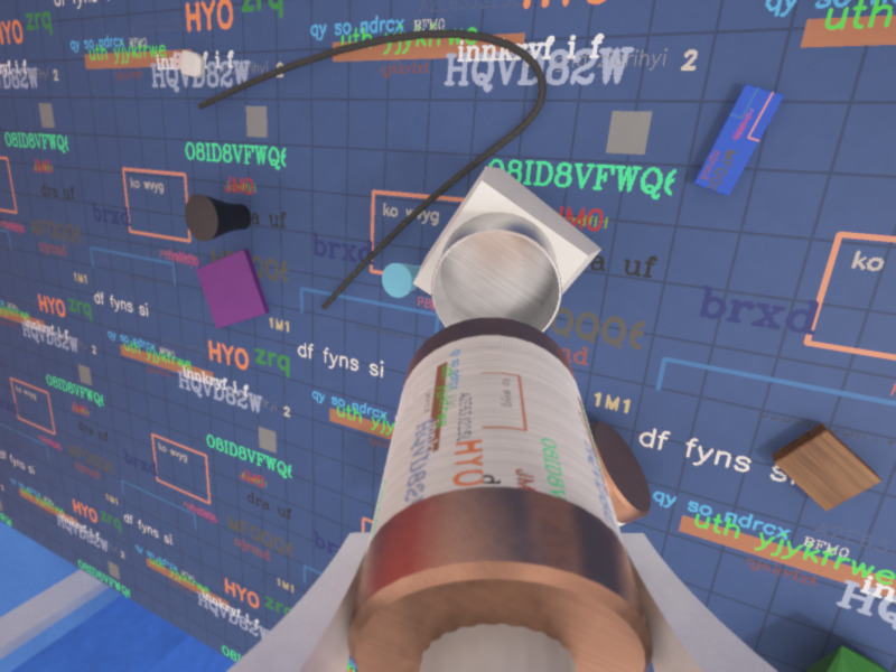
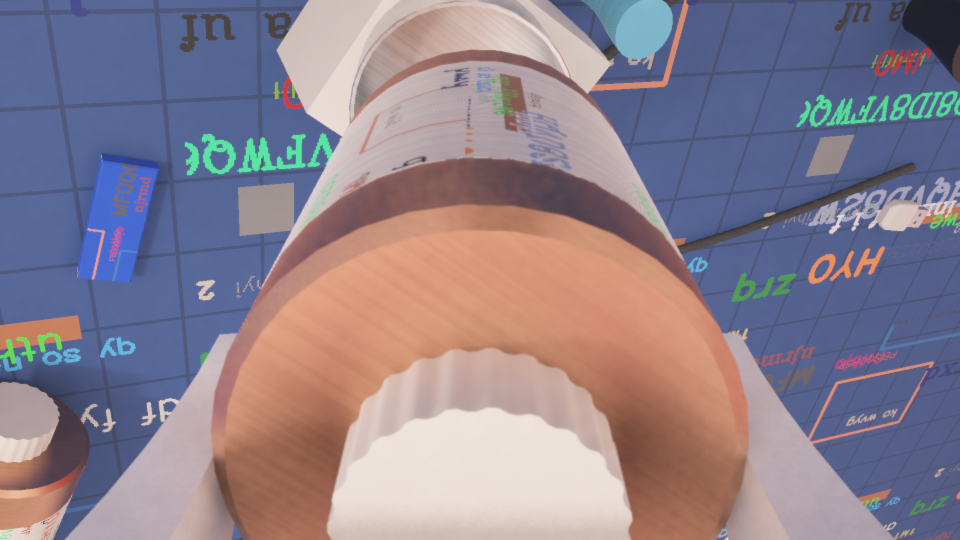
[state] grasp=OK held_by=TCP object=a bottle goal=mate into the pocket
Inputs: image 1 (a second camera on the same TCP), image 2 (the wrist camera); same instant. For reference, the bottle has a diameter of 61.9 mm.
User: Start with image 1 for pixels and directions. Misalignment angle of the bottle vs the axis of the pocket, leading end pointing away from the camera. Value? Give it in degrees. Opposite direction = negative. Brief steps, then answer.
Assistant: If it were straight, the bottle would be seen about 34° from end-on
It's seen about 36° from end-on
Its rear end leans 36 - 34 = 2° farther from the camera, so its leading end points closer to the camera
So: -2
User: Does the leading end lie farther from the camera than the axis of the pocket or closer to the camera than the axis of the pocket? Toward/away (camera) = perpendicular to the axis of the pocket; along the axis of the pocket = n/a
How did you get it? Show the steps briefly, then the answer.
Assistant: Image 1: leading end at [488, 388], pocket at [495, 293]
Image 2: leading end at [480, 196], pocket at [463, 117]
Let g be the gap along the axis, d the offset away from image 1's camera, and s the offset to the right in image 1
s ≈ 0.5 mm
In image 1 it looks 35.0 mm out along the axis: 0.39 g + 0.92 d = 35.0
In image 2 it looks 16.8 mm out along the axis: 0.28 g - 0.93 d - 0.23 s = 16.8
Solving: g = 77.6 mm, d = 5.2 mm
So: farther
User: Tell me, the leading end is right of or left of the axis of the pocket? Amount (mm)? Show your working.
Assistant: Leading end at [488, 388], pocket at [495, 293]
Gap along the axis ≈ 77.8 mm
Pushed straight in, it lands at [495, 303]
Its miss has a component of 1.1 px right
Scale that way ≈ 1.98 px/mm
Offset = 1.1 / 1.98 = 0.6 mm
So: 0.6 mm right
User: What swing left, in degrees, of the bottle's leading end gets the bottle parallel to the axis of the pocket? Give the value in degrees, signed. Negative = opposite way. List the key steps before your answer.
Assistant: Leading end at [488, 388]
50 mm back along its center line: [492, 492]
If it were straight, that would be at [480, 487]
The difference has a component of 11.6 px right
At about 3.56 px/mm, that's 11.6 / 3.56 = 3.3 mm
Its rear end leans asin(3.3 / 50) = 4° that way, so its leading end points left
So: -4
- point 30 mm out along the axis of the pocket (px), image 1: [493, 319]
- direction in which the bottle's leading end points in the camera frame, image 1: [0.05, -0.50, 0.87]
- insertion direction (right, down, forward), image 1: [0.12, -0.47, 0.88]
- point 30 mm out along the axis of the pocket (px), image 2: [468, 149]
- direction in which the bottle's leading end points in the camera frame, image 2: [0.00, -0.40, 0.92]
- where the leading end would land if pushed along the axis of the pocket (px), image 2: [463, 100]
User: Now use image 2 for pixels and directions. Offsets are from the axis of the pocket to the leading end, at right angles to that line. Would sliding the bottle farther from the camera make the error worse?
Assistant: No
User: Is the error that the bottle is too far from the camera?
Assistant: No
